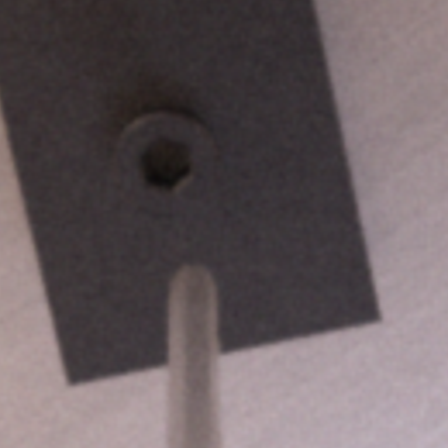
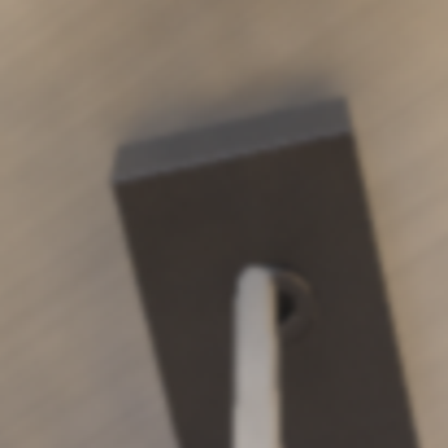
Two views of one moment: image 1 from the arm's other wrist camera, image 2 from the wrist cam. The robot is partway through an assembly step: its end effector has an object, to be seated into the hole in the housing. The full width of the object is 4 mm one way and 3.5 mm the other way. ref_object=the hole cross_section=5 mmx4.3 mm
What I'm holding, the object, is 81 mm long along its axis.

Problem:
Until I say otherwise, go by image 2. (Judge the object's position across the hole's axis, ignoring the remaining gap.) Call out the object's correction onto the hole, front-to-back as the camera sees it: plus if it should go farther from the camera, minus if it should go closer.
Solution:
+8.0 mm
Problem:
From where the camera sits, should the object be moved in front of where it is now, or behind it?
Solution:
behind
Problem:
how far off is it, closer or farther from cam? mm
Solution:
closer, 8.0 mm
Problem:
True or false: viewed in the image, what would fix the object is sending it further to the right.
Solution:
True
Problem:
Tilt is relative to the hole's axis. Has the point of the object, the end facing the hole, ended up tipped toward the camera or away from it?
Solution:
Away from it
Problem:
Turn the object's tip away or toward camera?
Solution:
toward
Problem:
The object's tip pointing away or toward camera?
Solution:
away
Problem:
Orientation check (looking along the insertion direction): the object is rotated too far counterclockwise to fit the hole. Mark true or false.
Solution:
True
